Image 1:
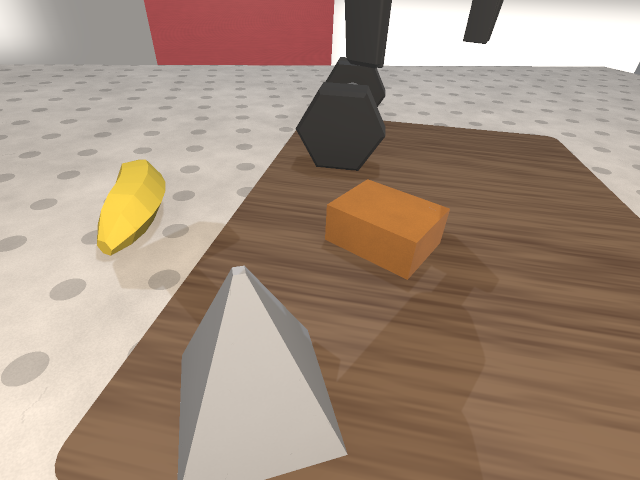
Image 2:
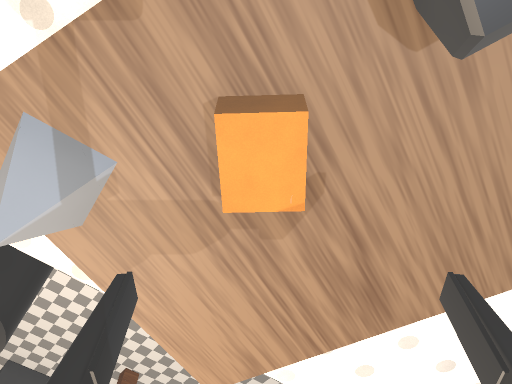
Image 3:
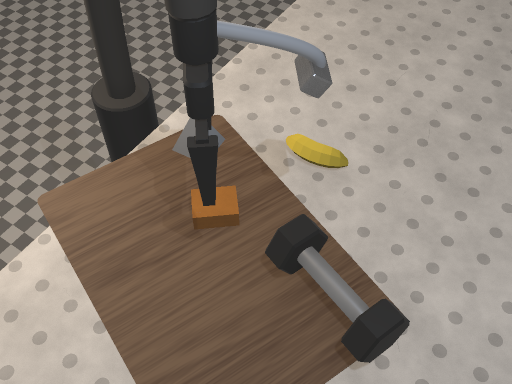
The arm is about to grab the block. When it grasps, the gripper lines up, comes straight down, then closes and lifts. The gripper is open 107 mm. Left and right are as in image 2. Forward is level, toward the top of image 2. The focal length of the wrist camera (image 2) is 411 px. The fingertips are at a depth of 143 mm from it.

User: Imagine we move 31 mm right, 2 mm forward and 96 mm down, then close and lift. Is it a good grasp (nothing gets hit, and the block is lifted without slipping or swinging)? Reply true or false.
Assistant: false
